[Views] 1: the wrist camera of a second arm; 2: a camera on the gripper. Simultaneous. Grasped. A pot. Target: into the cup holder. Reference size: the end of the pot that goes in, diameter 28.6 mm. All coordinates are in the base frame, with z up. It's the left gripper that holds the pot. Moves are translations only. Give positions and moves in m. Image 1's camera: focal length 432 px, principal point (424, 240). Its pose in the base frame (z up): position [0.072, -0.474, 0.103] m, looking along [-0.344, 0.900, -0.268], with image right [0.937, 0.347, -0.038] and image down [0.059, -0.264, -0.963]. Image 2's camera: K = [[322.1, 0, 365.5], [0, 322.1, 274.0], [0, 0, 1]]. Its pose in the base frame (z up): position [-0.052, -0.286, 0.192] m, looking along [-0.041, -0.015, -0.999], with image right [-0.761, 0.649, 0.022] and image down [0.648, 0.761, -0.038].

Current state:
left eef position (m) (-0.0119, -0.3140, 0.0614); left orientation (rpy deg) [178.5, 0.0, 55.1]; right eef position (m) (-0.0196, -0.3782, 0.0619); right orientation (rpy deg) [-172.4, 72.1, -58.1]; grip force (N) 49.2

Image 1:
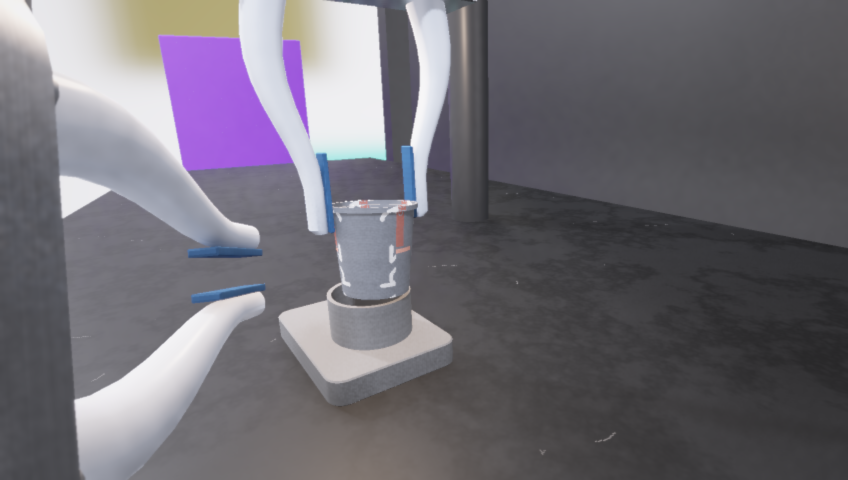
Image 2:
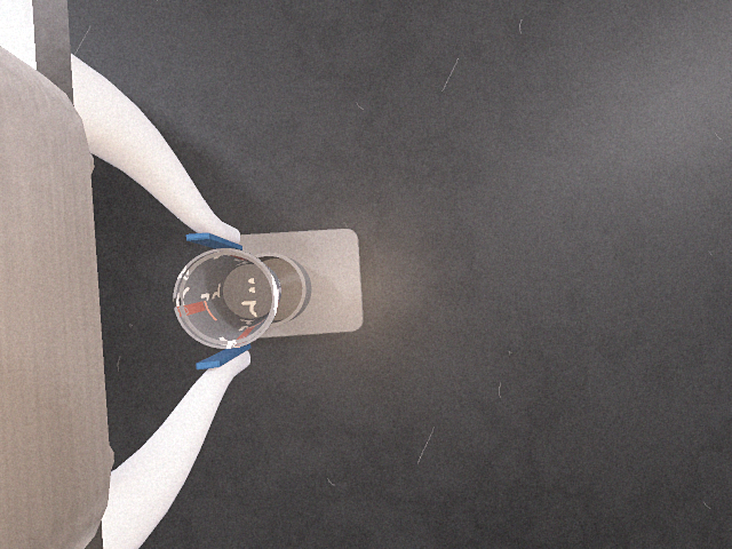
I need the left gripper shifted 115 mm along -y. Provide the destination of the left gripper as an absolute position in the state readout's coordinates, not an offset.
(-0.0119, -0.4290, 0.0614)
